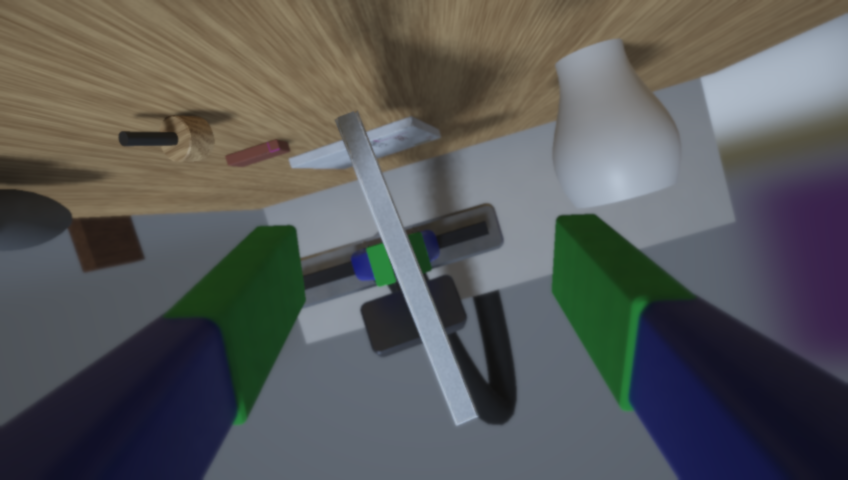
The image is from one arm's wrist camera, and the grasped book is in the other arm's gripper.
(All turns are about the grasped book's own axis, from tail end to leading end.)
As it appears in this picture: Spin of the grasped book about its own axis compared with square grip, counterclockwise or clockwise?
Counterclockwise
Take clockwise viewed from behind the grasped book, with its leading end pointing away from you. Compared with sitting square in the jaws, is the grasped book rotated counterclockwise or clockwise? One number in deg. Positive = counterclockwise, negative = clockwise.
-5
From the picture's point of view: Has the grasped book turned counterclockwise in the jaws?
Yes
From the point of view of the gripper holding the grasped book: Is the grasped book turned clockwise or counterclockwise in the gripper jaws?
Clockwise
